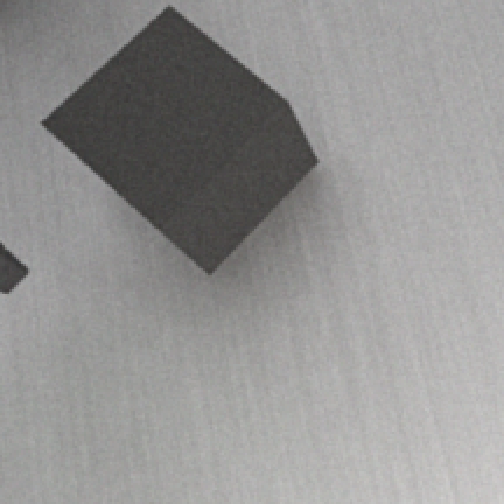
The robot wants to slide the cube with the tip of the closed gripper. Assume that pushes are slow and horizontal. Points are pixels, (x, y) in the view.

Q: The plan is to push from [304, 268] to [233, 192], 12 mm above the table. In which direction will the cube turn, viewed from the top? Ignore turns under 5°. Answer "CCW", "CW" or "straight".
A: straight
